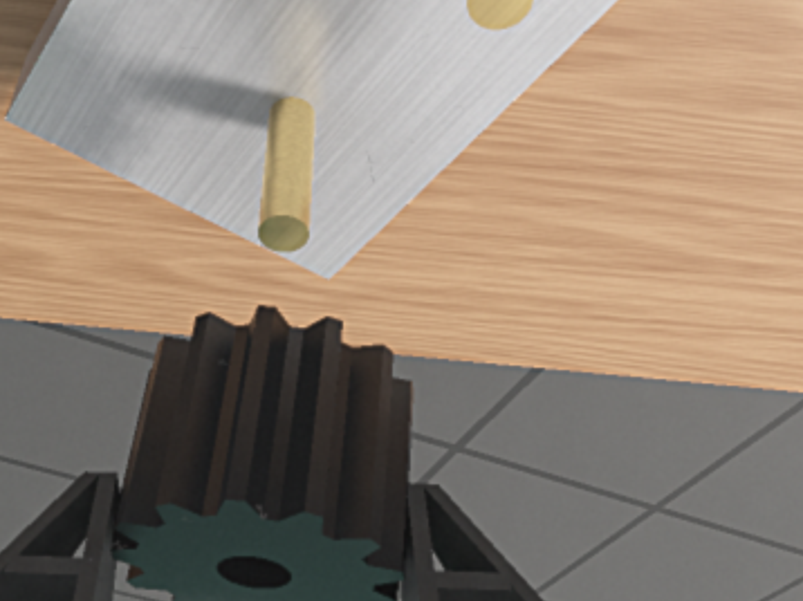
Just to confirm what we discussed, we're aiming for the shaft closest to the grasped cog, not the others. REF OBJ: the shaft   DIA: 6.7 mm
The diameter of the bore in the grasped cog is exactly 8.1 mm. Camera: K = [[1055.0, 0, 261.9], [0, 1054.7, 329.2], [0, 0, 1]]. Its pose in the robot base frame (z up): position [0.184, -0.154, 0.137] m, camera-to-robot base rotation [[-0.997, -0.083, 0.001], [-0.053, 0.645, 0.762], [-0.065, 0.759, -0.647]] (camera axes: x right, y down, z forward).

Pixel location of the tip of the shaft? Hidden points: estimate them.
(283, 234)
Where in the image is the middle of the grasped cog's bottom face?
(280, 388)
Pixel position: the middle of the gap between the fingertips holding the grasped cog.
(260, 496)
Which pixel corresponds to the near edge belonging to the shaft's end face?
(284, 215)
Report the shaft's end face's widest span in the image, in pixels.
52
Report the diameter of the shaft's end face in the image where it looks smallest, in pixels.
37
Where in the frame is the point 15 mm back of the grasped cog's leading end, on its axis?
(264, 499)
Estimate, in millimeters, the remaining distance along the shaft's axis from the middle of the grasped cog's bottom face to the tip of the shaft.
20 mm
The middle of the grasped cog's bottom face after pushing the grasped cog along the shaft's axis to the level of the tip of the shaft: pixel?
(288, 269)
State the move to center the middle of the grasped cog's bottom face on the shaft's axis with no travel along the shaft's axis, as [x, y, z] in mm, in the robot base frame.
[1.1, -6.4, 0.0]
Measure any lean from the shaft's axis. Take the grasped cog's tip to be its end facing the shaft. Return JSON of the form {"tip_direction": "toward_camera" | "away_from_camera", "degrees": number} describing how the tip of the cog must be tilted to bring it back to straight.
{"tip_direction": "away_from_camera", "degrees": 3}
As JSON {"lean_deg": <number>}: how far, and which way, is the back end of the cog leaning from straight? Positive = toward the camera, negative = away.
{"lean_deg": -3}
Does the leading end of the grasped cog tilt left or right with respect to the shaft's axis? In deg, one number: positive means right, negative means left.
+4
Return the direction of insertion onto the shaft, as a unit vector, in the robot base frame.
[0.00, 0.00, -1.00]
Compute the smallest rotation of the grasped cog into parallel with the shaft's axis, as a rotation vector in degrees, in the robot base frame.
[3, -3, 0]
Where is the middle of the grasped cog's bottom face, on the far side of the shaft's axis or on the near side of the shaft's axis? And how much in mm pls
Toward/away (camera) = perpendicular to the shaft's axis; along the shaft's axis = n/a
6 mm to the far side
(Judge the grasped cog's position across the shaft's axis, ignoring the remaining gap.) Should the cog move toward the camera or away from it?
toward
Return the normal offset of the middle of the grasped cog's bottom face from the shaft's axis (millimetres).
7
